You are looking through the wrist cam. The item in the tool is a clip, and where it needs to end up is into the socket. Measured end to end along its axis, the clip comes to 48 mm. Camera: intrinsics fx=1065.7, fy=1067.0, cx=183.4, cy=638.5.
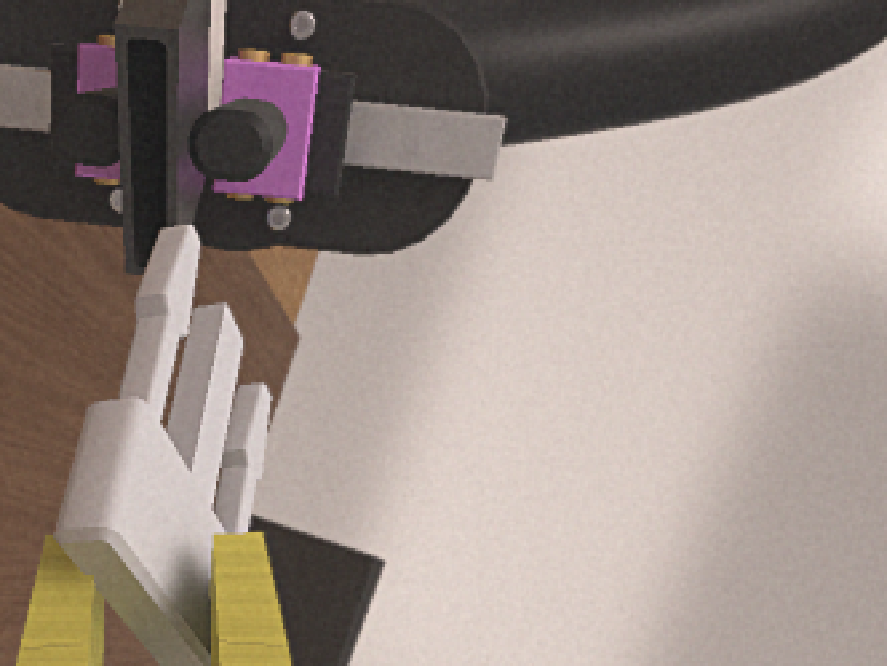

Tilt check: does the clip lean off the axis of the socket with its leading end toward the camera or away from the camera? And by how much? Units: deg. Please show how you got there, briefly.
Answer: If it were straight, the clip would be seen about 40° from end-on
It's seen about 47° from end-on
Its back end leans 47 - 40 = 7° away from the camera, so its leading end points toward the camera
Answer: Toward, 7°
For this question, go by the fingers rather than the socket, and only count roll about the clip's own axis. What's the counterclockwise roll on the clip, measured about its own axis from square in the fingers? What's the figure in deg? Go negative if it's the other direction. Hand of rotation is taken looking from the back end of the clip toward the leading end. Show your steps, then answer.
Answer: Across its leading end, its midline runs from [204, 324] to [235, 319]
Square in the fingers, that would run from [202, 319] to [236, 324]
So it's rolled about 22° counterclockwise
Answer: 22
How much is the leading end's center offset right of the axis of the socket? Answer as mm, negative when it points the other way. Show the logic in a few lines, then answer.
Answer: Leading end at [219, 321], socket at [148, 164]
Gap along the axis ≈ 32.7 mm
Pushed straight in, it lands at [252, 180]
Its miss has a component of 104.1 px right
Scale that way ≈ 6.63 px/mm
Offset = 104.1 / 6.63 = 15.7 mm
Answer: 15.7
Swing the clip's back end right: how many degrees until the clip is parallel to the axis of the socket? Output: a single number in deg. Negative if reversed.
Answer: -2
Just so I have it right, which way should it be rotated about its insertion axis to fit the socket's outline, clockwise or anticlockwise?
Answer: Clockwise
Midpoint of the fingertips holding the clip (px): [155, 563]
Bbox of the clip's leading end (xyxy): [157, 223, 272, 402]
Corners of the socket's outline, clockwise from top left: [126, 37], [166, 41], [167, 270], [134, 266]
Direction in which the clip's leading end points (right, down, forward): [0.17, -0.88, 0.44]
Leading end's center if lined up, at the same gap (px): [103, 303]
